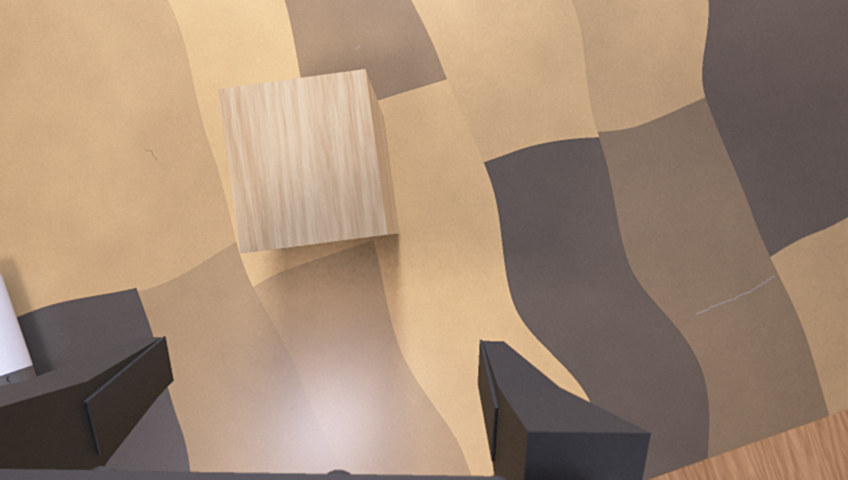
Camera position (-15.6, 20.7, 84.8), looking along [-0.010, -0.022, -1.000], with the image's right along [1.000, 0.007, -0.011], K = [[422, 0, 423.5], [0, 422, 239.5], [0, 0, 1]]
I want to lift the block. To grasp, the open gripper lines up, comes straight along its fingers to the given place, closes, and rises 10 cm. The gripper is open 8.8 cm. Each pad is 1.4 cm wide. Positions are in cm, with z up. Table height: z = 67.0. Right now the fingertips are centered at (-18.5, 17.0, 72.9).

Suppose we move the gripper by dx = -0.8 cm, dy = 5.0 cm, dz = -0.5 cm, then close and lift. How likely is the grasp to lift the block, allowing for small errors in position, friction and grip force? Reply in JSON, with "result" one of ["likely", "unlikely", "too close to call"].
{"result": "too close to call"}

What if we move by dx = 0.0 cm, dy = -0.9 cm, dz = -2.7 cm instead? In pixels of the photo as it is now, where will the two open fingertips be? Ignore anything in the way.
(217, 361) and (468, 363)

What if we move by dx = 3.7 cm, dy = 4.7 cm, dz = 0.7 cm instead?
(290, 192) and (623, 195)

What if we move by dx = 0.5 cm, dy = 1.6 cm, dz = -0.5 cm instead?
(198, 301) and (494, 304)

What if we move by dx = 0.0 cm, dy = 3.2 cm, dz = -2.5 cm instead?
(214, 244) and (470, 246)
